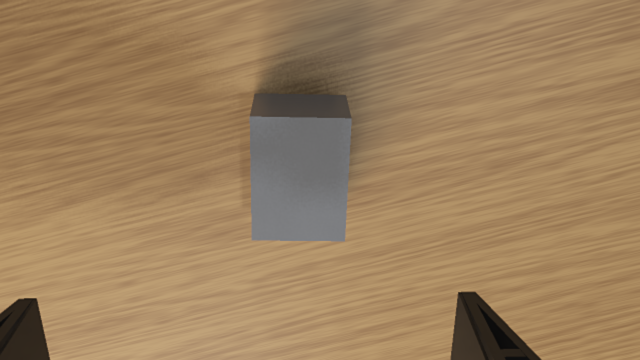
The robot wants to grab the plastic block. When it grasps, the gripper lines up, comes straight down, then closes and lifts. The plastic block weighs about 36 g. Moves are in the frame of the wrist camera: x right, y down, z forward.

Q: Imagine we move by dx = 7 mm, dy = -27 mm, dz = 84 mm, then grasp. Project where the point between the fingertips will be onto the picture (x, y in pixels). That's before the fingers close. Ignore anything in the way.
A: (300, 191)

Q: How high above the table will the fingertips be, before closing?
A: 31 mm

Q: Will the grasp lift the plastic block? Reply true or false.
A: false

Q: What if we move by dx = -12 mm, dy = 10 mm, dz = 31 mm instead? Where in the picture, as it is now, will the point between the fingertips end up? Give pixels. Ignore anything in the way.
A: (218, 342)

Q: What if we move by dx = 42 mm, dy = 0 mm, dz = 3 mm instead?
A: (457, 327)

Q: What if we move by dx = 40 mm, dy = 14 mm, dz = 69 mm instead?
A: (405, 324)
